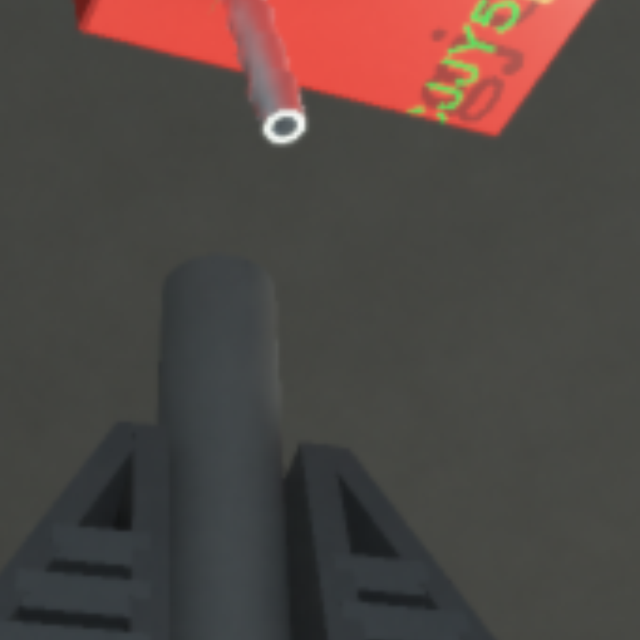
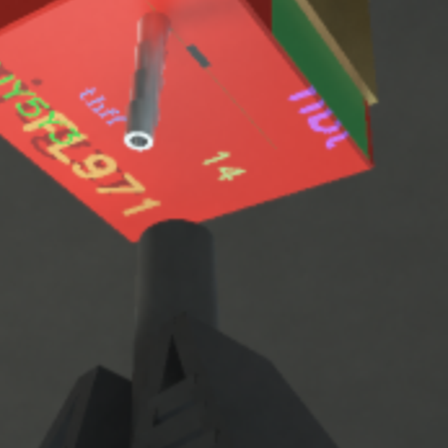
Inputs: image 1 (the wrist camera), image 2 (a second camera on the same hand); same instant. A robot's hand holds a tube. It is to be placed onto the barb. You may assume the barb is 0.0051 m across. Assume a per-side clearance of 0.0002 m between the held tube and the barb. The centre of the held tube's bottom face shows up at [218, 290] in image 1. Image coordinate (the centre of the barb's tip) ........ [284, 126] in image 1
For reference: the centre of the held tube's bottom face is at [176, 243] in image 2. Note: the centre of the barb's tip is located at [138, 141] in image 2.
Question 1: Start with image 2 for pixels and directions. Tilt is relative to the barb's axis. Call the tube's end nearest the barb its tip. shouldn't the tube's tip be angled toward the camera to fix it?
yes
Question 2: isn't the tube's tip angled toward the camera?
no
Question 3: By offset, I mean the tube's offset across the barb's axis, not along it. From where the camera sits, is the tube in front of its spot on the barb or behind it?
in front
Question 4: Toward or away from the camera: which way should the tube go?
Away from the camera
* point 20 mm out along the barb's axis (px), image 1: [334, 282]
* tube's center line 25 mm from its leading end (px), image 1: [219, 581]
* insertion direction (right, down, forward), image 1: [-0.17, -0.67, 0.72]
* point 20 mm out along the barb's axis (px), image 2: [121, 263]
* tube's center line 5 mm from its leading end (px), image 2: [176, 276]
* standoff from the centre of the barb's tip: 21.0 mm
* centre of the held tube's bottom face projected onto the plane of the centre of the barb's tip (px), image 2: [189, 109]
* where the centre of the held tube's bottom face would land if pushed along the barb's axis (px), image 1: [180, 121]
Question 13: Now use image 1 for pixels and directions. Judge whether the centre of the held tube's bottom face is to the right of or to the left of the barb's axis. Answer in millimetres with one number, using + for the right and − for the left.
-9.2
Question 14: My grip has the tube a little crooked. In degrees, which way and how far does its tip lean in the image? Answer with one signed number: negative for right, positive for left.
-9°
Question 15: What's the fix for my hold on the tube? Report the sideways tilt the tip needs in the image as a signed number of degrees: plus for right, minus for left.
-9°
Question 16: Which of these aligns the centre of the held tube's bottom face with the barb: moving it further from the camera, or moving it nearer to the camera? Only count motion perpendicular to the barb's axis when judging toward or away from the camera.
further
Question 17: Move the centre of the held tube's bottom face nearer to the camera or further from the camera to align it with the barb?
further
